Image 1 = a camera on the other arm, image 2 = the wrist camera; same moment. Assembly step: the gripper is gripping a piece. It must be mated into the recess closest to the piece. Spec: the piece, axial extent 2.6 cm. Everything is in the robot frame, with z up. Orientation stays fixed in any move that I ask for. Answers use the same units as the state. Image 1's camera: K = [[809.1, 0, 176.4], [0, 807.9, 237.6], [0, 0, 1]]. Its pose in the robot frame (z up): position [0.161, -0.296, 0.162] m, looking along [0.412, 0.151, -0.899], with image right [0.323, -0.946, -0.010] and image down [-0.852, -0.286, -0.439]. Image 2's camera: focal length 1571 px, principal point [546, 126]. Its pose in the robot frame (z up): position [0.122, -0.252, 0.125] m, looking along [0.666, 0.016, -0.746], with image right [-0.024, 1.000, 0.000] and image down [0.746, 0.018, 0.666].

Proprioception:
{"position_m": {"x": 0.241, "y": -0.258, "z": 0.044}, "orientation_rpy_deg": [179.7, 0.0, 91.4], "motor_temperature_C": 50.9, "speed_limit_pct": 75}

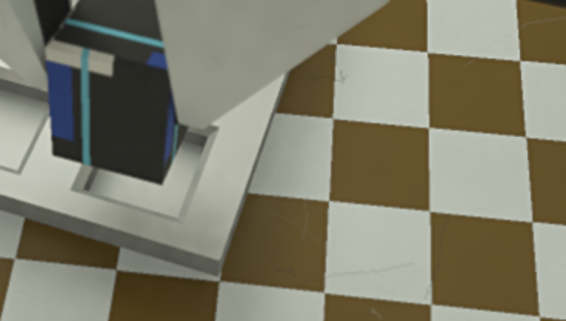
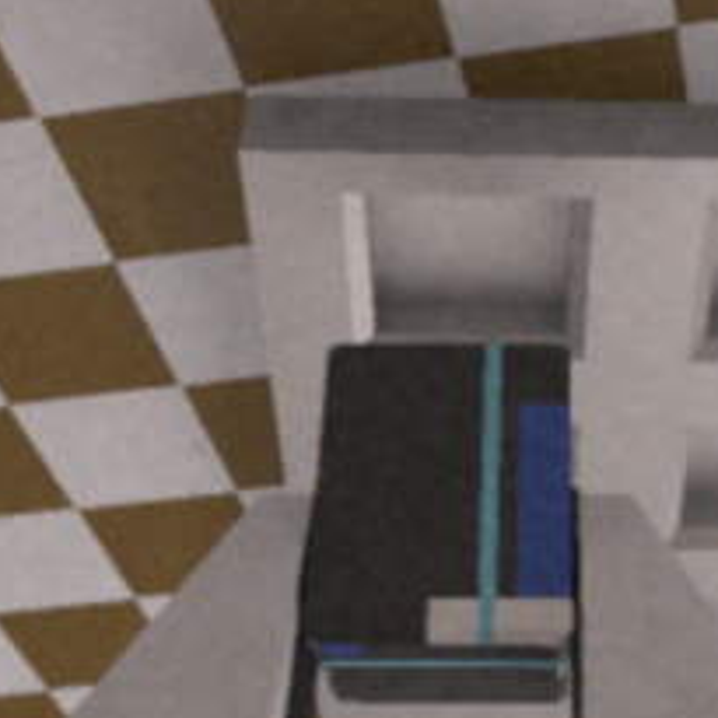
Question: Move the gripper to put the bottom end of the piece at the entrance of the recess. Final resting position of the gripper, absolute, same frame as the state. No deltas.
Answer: {"x": 0.251, "y": -0.258, "z": 0.022}
